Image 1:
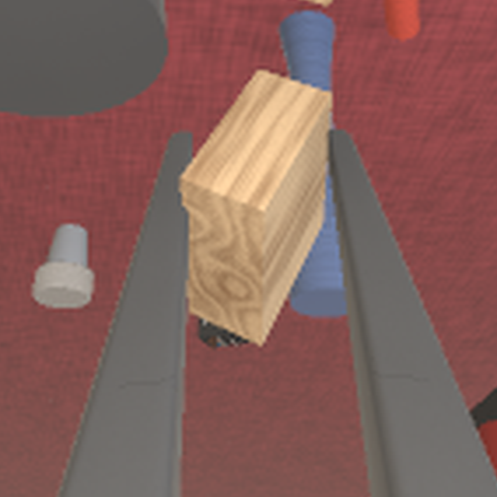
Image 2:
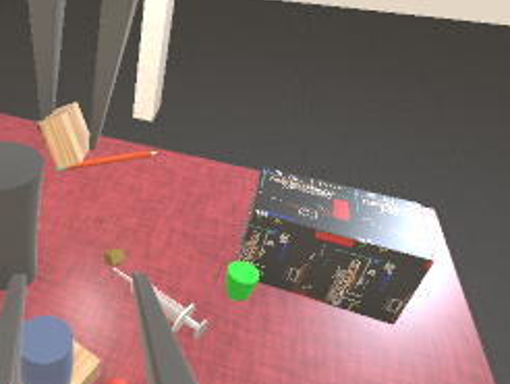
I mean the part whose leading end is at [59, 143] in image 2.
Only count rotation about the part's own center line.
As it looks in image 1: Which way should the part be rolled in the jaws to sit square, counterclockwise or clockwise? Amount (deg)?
Counterclockwise, 27.4°
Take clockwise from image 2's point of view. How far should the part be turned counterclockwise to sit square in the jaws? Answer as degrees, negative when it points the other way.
-27.4
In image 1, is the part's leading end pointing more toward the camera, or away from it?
Away
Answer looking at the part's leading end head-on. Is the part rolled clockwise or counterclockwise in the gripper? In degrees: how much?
Counterclockwise, 27.4°
